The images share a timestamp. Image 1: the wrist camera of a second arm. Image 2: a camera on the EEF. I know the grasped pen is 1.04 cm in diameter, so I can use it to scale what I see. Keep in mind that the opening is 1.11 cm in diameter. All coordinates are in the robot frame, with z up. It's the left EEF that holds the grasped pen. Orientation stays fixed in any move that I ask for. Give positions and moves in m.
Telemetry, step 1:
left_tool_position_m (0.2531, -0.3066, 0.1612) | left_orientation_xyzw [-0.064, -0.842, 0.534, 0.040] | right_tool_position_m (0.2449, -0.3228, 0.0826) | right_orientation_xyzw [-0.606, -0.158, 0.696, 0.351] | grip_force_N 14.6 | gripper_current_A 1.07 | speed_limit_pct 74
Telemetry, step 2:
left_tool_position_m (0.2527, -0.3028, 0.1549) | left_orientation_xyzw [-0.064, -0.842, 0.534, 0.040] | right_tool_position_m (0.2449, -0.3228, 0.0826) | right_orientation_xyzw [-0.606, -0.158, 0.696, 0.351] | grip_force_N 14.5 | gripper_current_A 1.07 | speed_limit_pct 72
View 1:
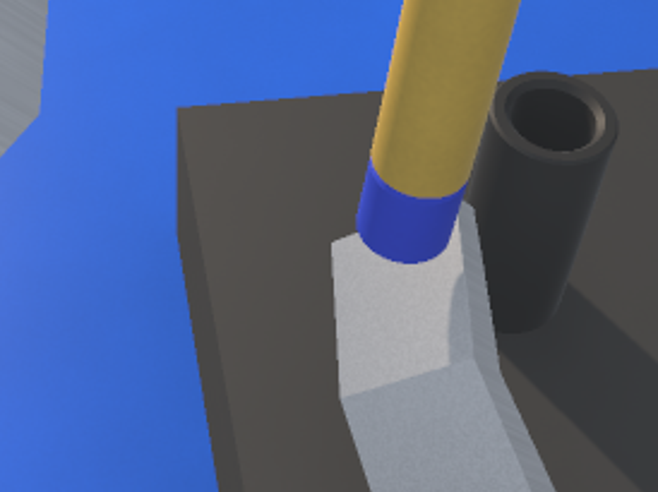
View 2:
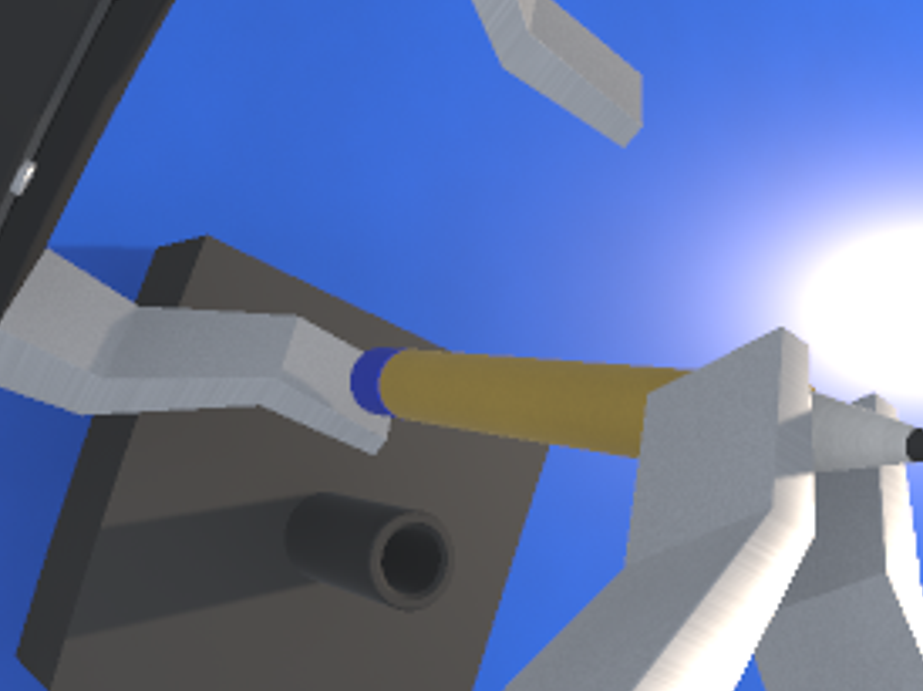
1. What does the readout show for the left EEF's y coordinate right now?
-0.3028 m

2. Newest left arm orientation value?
[-0.064, -0.842, 0.534, 0.040]

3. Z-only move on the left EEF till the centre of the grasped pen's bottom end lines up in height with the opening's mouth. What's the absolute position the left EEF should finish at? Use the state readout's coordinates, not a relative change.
(0.2527, -0.3028, 0.1528)

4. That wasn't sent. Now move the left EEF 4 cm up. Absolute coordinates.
(0.2527, -0.3028, 0.1949)
